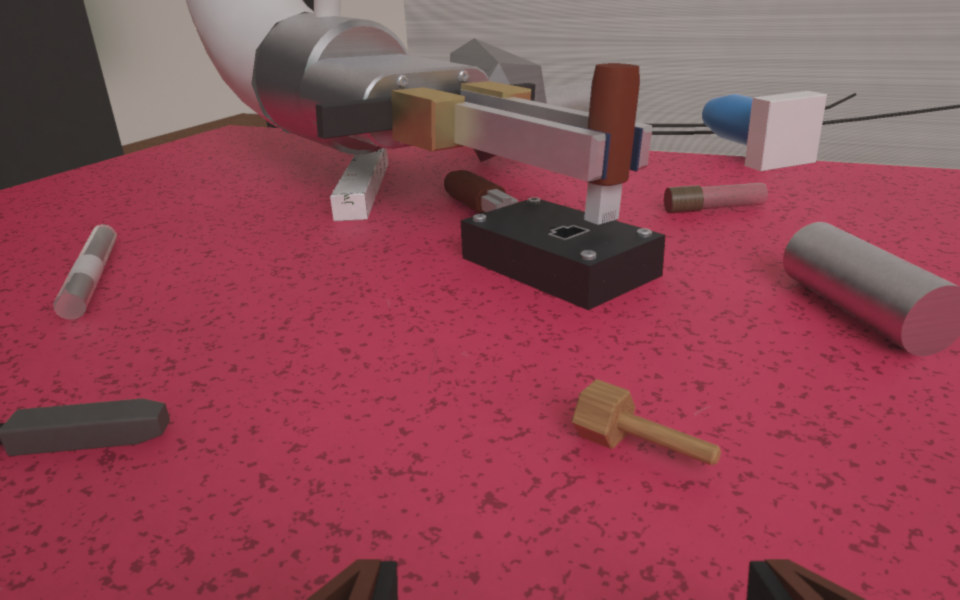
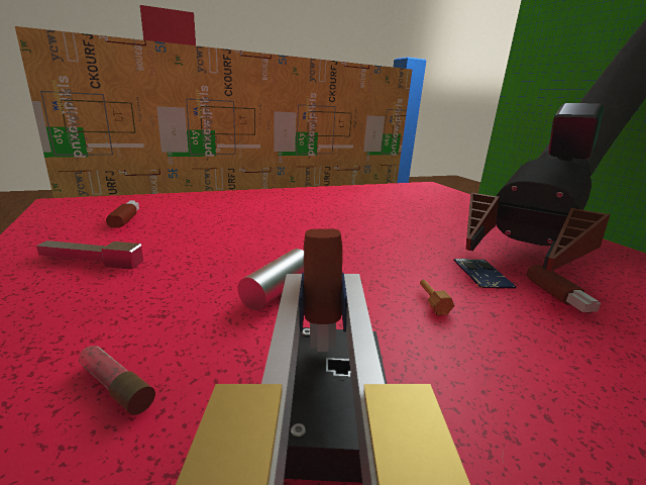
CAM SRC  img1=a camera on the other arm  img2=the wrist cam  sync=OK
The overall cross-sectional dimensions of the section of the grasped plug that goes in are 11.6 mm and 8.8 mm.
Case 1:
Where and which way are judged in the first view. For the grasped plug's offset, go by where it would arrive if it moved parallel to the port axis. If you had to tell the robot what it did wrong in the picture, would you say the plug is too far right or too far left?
I'd say it's too far right.

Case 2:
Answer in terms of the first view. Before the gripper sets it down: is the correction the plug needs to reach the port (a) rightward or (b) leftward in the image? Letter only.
b

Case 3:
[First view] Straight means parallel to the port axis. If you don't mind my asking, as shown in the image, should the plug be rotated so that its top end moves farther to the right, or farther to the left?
Its top end should move 4° farther to the left.

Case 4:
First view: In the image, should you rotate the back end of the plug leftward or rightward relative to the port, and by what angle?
Leftward, 4°
